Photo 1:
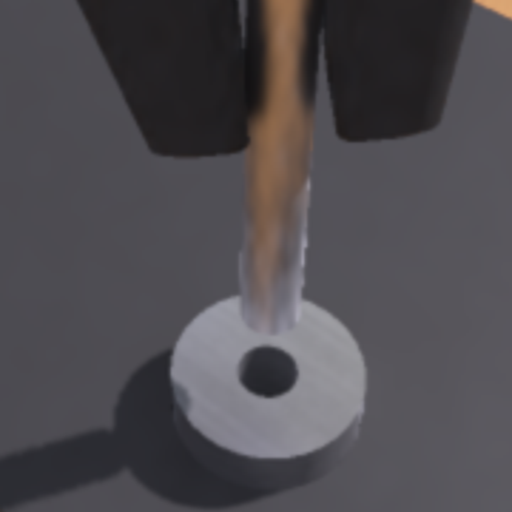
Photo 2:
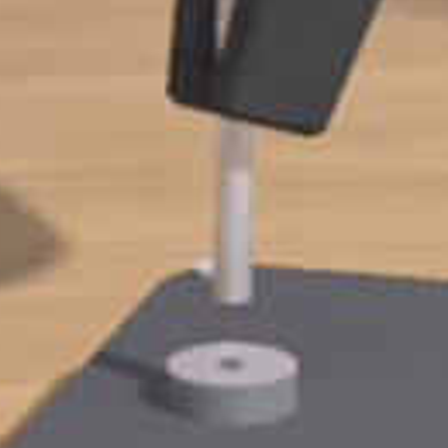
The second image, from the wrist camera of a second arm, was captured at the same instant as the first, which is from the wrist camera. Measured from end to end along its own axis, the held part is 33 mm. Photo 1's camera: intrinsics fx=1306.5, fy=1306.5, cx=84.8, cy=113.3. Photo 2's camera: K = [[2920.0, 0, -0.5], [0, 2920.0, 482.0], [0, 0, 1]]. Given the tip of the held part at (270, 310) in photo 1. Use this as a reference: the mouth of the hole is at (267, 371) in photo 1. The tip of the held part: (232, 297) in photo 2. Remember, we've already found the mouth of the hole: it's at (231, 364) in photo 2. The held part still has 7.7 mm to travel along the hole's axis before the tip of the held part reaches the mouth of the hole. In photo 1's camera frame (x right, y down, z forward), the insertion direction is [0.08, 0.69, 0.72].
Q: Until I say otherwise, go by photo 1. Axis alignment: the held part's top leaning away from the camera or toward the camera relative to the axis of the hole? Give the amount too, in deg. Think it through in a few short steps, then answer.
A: If it were straight, the held part would be seen about 36° from end-on
It's seen about 36° from end-on
Its top leans 36 - 36 = 0°
=> 0°
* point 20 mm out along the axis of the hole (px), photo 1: (274, 193)
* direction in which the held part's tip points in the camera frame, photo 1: [0.07, 0.70, 0.71]
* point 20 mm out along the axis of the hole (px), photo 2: (233, 186)
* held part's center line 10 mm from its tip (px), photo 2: (234, 207)
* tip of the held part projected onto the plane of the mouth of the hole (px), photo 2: (231, 364)
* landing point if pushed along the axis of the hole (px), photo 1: (267, 371)
